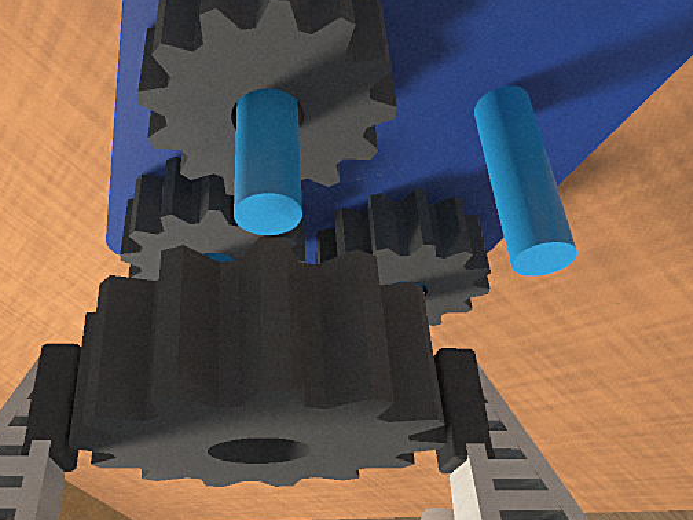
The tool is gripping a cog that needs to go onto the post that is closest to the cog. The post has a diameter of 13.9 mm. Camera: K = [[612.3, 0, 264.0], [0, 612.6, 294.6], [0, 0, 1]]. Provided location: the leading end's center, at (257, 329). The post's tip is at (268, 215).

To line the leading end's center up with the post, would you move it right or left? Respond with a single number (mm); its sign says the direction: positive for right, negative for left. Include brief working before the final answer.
Leading end at (257, 329), post at (268, 215)
Gap along the axis ≈ 28.1 mm
Pushed straight on, it lands at (258, 201)
Its miss has a component of 9.7 px left
Scale that way ≈ 5.01 px/mm
Offset = 9.7 / 5.01 = 1.9 mm
Answer: 1.9
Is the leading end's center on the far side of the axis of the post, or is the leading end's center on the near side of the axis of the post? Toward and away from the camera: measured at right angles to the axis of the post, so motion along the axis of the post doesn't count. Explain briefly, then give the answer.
Leading end at (257, 329), post at (268, 215)
Gap along the axis ≈ 28.1 mm
Pushed straight on, it lands at (258, 201)
Its miss has a component of 14.2 px to the near side
Scale that way ≈ 3.13 px/mm
Offset = 14.2 / 3.13 = 4.5 mm
Answer: near side
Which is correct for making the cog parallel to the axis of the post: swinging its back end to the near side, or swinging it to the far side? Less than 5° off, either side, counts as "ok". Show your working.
If it were straight, the cog would be seen about 63° from end-on
It's seen about 65° from end-on
Its back end leans 65 - 63 = 2° to the far side, so its leading end points to the near side
Answer: ok
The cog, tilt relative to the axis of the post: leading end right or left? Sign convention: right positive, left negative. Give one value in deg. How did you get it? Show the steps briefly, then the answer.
Leading end at (257, 329)
20 mm back along its center line: (259, 444)
If it were straight, that would be at (257, 442)
The difference has a component of 2.1 px right
At about 6.35 px/mm, that's 2.1 / 6.35 = 0.3 mm
Its back end leans asin(0.3 / 20) = 1° that way, so its leading end points left
Answer: -1
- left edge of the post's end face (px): (233, 215)
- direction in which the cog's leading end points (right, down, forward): [-0.02, -0.88, 0.47]
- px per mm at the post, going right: 4.9
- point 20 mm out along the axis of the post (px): (268, 301)
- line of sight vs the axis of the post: 52°
